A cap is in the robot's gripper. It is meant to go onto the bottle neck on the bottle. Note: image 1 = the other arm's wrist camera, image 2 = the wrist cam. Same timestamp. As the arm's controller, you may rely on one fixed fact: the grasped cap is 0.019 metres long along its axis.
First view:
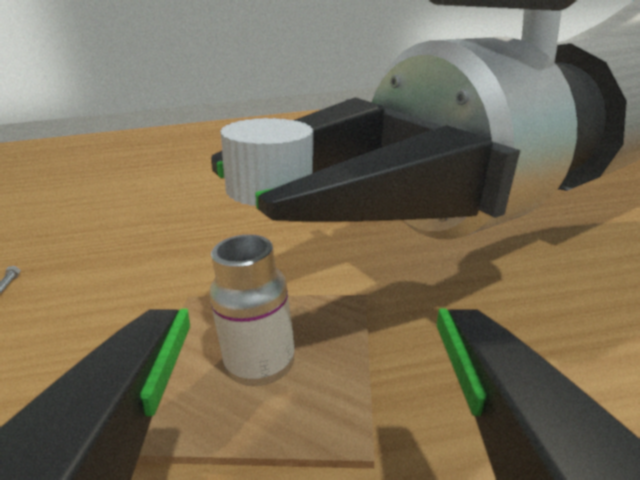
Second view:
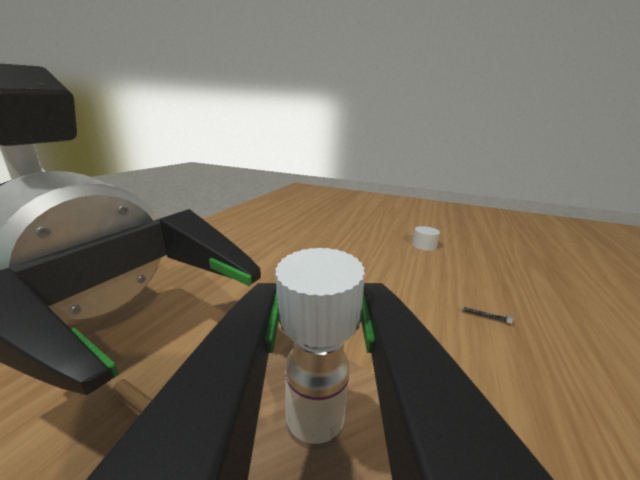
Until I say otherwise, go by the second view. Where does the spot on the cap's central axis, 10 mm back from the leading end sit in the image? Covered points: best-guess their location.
(320, 292)
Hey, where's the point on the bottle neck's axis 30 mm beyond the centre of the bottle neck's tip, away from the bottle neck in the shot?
(322, 269)
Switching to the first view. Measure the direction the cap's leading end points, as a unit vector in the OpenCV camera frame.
[-0.01, 0.87, 0.49]
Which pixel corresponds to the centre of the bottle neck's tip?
(242, 248)
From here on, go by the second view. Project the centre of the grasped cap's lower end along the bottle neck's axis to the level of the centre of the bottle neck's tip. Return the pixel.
(317, 357)
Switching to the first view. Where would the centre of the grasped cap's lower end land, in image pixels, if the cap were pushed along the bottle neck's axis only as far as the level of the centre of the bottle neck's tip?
(274, 237)
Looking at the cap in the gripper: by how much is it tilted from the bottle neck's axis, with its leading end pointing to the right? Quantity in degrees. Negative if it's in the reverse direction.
-4
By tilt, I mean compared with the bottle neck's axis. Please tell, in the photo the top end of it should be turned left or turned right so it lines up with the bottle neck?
left
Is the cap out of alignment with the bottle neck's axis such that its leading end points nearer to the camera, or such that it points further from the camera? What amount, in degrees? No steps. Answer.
1° further
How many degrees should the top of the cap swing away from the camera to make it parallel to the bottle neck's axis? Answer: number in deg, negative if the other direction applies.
1
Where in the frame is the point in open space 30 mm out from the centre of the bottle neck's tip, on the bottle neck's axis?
(228, 162)
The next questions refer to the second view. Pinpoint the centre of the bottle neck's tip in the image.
(319, 334)
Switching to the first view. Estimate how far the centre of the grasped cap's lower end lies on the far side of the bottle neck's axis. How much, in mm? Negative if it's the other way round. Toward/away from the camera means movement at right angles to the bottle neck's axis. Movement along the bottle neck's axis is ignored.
4.2
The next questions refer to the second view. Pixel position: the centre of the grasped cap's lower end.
(320, 316)
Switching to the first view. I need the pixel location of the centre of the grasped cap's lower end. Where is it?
(269, 188)
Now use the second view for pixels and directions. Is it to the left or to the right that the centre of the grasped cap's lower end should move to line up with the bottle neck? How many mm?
0.0 mm
